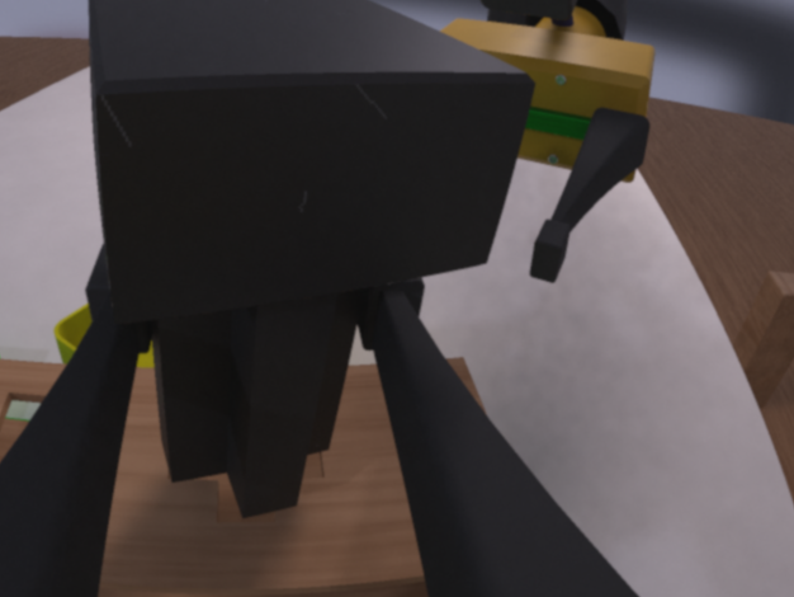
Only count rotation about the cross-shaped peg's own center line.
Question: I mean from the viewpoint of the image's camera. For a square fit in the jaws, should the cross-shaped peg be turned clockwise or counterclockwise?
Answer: clockwise
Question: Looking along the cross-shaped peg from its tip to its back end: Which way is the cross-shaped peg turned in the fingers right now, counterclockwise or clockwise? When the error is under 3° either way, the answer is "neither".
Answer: clockwise
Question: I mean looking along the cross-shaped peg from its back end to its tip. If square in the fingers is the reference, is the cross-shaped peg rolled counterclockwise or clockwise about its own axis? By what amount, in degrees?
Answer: counterclockwise, 16°
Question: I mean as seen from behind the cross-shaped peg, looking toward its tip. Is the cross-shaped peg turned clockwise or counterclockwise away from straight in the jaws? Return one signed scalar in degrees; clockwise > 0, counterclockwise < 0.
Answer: -16
